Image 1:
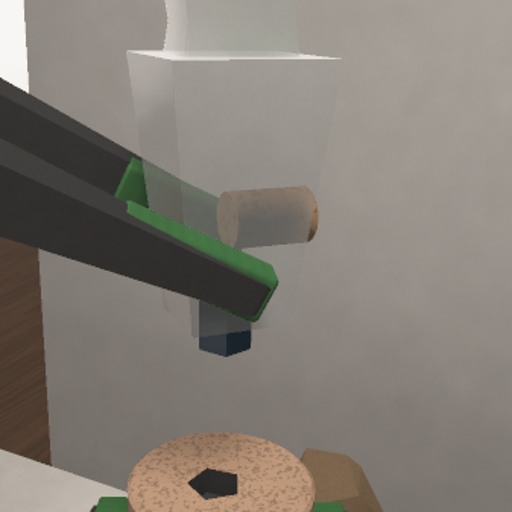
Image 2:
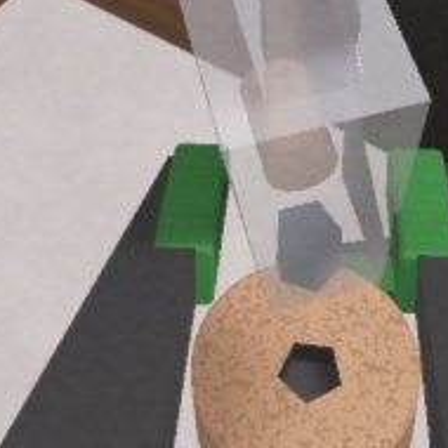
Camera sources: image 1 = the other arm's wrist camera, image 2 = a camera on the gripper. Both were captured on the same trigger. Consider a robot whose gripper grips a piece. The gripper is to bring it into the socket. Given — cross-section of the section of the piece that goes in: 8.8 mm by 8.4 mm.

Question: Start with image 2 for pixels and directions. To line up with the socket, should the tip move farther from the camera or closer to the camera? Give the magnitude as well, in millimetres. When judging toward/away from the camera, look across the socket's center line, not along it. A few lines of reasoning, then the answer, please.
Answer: Image 2: tip at [308, 264], socket at [310, 370]
Image 1: tip at [224, 346], socket at [214, 483]
Let g be the gap along the axis, d the offset away from image 2's camera, and s the offset to the right in image 2
s ≈ -0.6 mm
In image 2 it looks 13.3 mm out along the axis: 0.44 g + 0.9 d = 13.3
In image 1 it looks 22.9 mm out along the axis: 0.81 g + 0.05 d - 0.59 s = 22.9
Solving: g = 27.8 mm, d = 1.2 mm
Answer: 1.2 mm closer
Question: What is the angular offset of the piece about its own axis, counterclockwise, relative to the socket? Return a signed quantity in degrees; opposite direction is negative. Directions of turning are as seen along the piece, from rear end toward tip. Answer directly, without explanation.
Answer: 23
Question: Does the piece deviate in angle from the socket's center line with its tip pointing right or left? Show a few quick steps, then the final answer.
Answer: Tip at [308, 264]
50 mm back along its center line: [292, 15]
If it were straight, that would be at [314, 16]
The difference has a component of 21.8 px left
At about 9.29 px/mm, that's 21.8 / 9.29 = 2.3 mm
Its rear end leans asin(2.3 / 50) = 3° that way, so its tip points right
Answer: Right
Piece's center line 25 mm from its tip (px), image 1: [227, 201]
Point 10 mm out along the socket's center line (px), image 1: [215, 437]
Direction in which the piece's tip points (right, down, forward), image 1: [-0.02, 0.93, 0.37]
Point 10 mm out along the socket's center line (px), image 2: [311, 337]
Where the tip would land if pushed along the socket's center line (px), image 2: [306, 362]
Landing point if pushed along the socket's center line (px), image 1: [221, 481]
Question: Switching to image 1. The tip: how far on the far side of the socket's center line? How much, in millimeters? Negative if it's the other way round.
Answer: 0.7
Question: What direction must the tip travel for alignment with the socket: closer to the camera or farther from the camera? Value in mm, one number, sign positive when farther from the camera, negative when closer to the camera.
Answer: -0.7
